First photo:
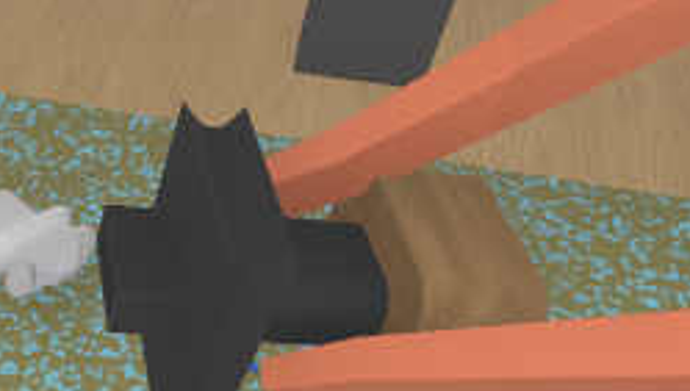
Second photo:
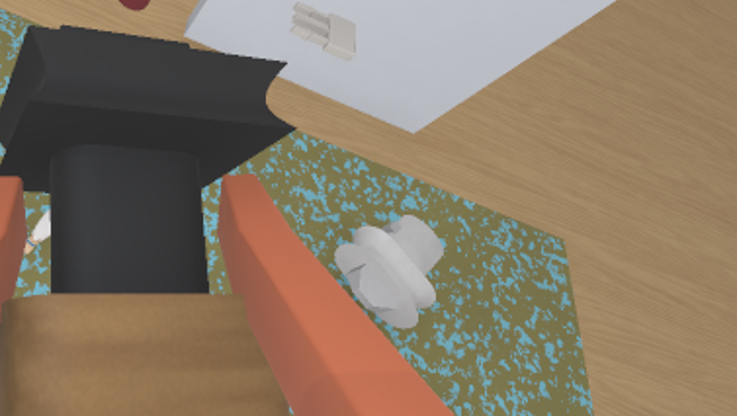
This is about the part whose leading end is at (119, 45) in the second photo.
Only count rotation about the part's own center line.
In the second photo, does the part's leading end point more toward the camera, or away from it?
away
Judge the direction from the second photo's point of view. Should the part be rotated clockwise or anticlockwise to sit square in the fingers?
anticlockwise
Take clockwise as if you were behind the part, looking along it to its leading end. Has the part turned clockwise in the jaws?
yes
